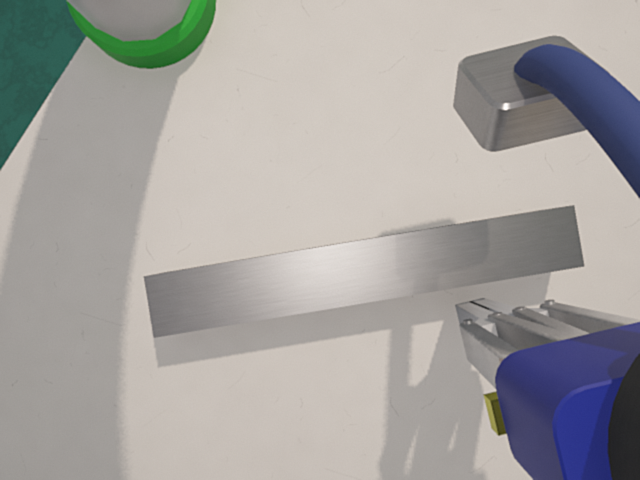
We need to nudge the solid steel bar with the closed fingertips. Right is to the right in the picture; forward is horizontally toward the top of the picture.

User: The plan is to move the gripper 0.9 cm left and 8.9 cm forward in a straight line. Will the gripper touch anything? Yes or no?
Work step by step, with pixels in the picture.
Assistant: Path of the gripper's tip: (472, 313) to (458, 172)
Height above the table: 1.3 cm to 1.3 cm
After 1.3 cm, a finger hits the solid steel bar at (495, 280).
Answer: Yes
